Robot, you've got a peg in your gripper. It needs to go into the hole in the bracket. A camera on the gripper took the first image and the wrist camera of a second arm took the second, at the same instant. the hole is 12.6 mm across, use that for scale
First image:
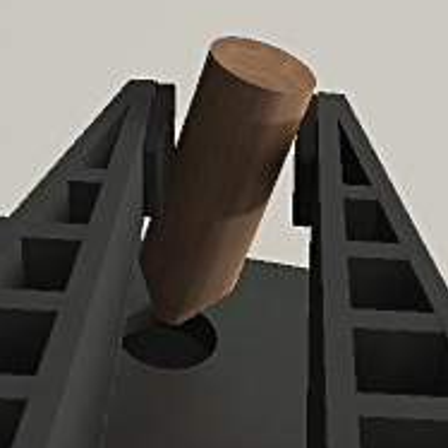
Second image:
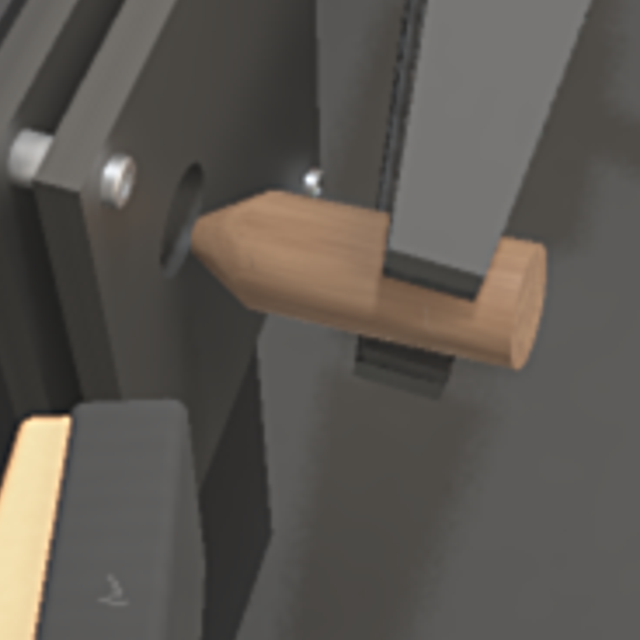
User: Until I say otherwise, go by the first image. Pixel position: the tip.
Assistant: (169, 313)

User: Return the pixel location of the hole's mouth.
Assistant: (167, 334)

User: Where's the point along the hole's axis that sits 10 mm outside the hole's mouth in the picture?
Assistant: (179, 270)

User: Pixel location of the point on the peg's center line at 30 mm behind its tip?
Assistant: (247, 107)

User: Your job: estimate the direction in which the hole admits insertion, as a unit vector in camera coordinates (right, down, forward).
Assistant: [-0.23, 0.84, 0.50]

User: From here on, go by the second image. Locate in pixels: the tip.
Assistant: (199, 235)

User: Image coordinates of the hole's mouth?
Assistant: (182, 220)

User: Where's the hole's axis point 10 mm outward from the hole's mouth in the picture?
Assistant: (273, 243)

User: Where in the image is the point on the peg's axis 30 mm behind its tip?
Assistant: (474, 294)

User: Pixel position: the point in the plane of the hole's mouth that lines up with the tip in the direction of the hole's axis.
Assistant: (178, 230)

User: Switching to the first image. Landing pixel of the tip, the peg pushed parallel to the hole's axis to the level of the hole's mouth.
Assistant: (167, 327)

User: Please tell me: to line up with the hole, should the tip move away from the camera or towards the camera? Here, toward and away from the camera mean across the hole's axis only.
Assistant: towards

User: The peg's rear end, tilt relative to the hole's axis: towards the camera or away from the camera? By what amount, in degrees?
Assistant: away, 3°

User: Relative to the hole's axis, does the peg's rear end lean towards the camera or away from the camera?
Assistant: away

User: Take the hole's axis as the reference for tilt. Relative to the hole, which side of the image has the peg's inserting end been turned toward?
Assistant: Left

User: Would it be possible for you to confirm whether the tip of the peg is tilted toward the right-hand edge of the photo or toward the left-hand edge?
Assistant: It is tilted toward the left-hand edge.
